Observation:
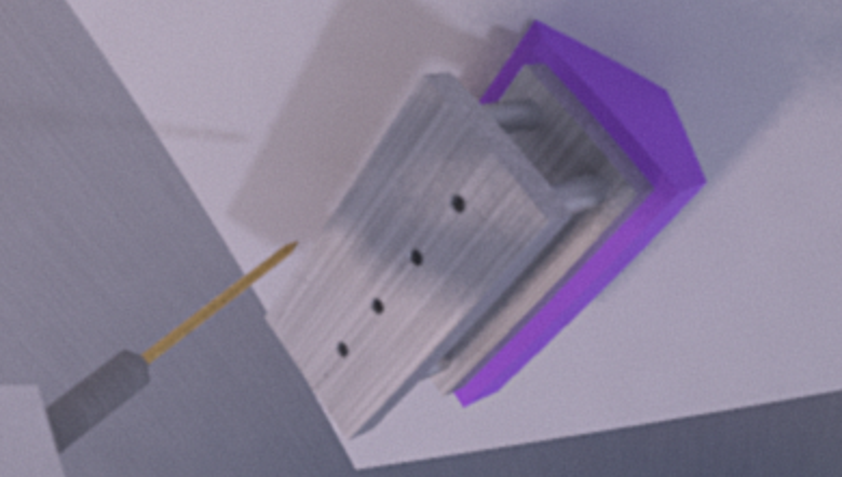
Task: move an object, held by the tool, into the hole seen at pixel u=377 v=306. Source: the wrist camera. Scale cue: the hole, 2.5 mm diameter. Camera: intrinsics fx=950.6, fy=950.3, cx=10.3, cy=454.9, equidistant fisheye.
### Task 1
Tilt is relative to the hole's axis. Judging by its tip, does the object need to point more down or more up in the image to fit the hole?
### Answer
down
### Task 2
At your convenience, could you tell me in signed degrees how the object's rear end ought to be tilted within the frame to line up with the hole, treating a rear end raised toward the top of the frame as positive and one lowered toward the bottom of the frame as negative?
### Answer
+16°
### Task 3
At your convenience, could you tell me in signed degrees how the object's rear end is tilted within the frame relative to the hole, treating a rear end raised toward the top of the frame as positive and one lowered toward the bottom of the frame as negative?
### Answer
-16°
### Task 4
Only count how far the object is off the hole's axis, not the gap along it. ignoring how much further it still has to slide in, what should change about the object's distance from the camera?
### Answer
make it closer
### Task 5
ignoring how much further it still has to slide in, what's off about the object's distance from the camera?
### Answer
it's too far
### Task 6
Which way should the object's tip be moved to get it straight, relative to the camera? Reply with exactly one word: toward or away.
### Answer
toward
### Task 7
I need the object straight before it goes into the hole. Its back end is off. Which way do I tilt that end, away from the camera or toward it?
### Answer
Away from the camera.
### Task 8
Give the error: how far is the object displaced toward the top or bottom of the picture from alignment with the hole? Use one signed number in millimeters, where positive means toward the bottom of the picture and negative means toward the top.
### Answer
-13.4 mm
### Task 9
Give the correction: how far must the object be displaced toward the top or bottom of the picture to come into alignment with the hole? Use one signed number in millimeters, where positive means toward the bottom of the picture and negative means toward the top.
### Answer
+13.4 mm
